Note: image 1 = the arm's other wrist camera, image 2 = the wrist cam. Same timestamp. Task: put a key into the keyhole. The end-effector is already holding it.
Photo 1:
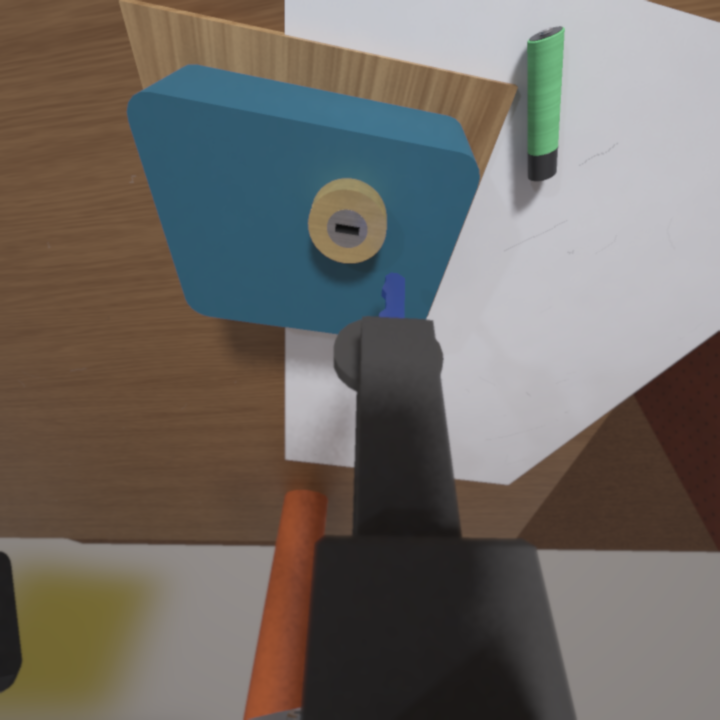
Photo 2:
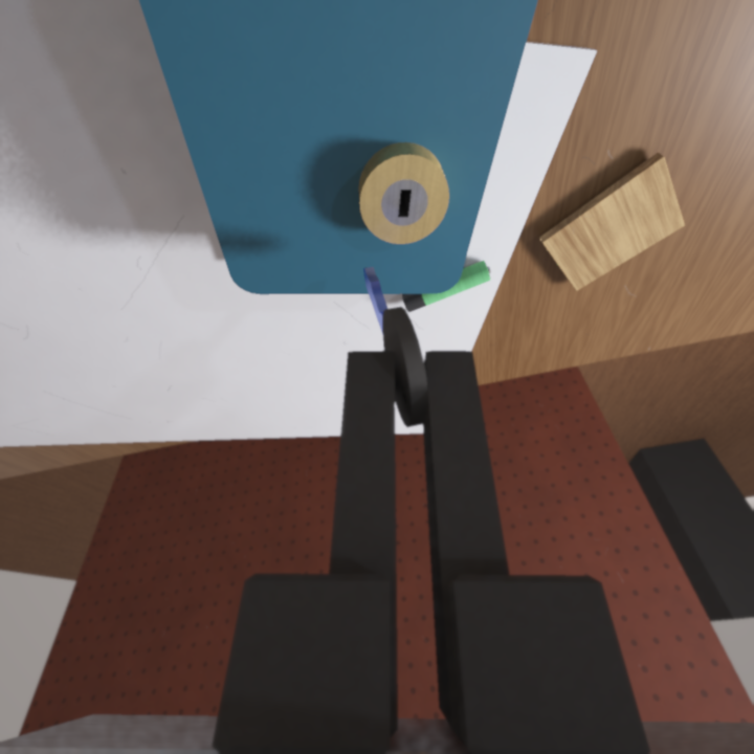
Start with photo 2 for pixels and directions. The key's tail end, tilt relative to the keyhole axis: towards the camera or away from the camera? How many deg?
3 deg towards
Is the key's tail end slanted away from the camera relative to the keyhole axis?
No
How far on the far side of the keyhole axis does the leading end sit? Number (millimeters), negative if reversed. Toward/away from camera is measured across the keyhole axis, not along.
+15.6
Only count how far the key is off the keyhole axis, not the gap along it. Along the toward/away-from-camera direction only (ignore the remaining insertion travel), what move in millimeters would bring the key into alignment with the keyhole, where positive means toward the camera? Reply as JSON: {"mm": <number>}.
{"mm": 15.6}
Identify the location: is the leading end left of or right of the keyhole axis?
Left
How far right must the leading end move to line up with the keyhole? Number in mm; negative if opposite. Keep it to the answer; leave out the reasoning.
+14.1
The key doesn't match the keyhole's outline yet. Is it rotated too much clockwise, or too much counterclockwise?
It's rotated too much counterclockwise.
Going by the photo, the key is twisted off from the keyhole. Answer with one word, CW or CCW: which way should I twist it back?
CW
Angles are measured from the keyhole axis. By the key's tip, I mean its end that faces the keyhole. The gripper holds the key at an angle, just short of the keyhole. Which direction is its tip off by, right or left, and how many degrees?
Left, 9 degrees
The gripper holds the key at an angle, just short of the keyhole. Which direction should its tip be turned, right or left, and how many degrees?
Right, 9 degrees
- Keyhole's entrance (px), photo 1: (347, 229)
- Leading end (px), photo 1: (393, 276)
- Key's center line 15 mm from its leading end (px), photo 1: (392, 298)
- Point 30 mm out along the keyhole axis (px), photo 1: (338, 285)
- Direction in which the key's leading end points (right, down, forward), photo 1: [0.09, -0.66, 0.74]
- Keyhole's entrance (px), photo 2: (404, 203)
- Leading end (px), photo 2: (367, 270)
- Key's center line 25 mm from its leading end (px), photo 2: (385, 320)
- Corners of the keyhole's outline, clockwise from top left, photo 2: (400, 189), (411, 189), (408, 217), (397, 217)
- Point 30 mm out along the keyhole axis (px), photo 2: (419, 266)
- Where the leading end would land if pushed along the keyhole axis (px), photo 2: (366, 257)
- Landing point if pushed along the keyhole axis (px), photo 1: (393, 265)
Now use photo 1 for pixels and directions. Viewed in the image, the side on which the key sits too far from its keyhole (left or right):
Right
